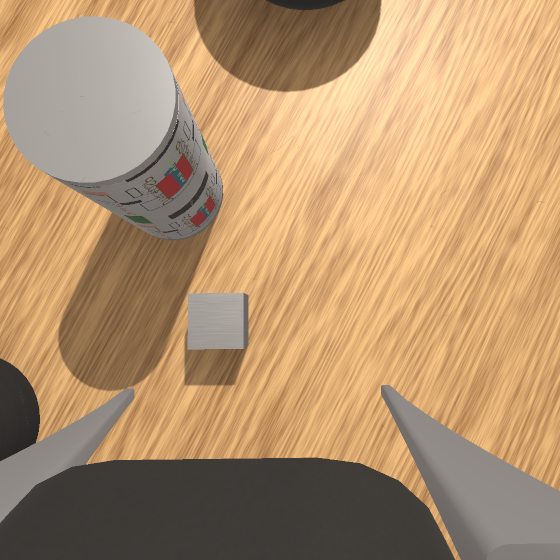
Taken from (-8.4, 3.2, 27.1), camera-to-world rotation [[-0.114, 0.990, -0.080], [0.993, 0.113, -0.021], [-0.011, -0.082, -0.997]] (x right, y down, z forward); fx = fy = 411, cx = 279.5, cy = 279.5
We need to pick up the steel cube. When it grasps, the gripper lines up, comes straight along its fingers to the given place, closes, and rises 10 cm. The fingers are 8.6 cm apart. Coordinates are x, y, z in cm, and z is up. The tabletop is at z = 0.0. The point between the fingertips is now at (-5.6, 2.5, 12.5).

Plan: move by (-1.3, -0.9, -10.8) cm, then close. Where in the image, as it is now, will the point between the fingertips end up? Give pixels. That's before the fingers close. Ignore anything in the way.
(256, 335)

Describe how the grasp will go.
It slips out as the fingers close.
